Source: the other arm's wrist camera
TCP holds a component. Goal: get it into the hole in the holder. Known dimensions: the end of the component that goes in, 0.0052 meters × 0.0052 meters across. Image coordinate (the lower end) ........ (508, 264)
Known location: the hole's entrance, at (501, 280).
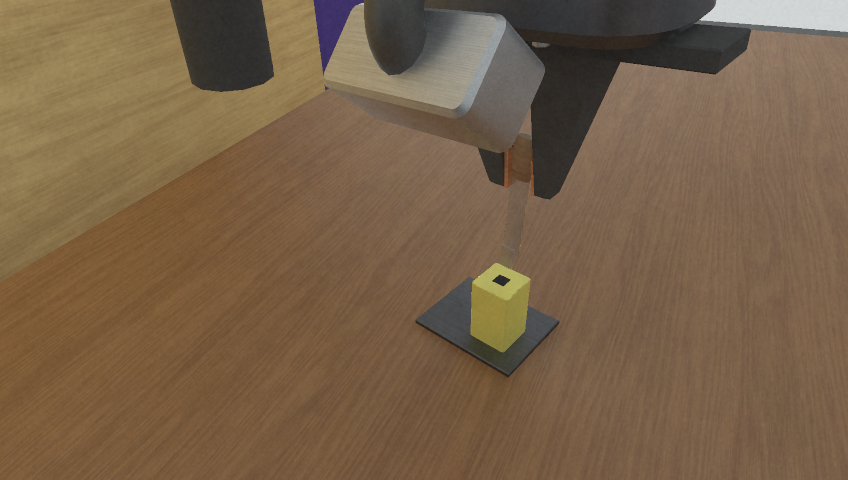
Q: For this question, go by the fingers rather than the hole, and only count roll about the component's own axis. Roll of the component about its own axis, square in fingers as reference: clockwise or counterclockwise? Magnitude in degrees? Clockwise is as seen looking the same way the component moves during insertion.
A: Hard to tell from this view: somewhere between 23° clockwise and 6° counterclockwise. A closer look or another angle would help.
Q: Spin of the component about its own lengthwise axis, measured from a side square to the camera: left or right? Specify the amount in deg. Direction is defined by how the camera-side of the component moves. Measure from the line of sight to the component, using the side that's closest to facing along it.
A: Hard to tell from this view: probably between 45° left and 15° left. A closer look or another angle would help.
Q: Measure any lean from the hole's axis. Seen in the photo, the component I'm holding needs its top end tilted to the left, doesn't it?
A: Yes
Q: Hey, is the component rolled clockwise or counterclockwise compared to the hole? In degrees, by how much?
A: Hard to tell from this view: somewhere between 20° clockwise and 9° counterclockwise. A closer look or another angle would help.
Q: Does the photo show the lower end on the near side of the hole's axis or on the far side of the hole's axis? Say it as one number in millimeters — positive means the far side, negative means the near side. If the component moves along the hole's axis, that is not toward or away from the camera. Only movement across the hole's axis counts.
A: 2
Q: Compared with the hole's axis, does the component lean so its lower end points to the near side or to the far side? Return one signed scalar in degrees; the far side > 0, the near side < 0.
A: 2
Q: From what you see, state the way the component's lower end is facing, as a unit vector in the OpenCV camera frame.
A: [-0.02, 0.79, 0.61]
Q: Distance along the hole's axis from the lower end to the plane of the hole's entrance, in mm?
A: 7 mm
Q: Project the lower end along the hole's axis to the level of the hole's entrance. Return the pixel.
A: (507, 277)
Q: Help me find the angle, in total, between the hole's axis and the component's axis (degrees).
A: 3°
